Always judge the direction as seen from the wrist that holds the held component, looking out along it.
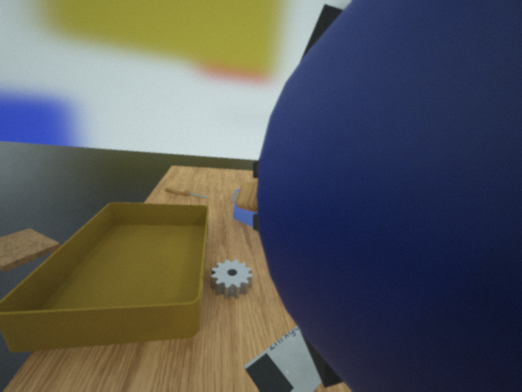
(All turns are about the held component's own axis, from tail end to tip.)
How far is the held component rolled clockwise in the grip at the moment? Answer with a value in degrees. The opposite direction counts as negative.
20

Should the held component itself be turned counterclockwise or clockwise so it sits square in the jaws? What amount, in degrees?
counterclockwise, 20°
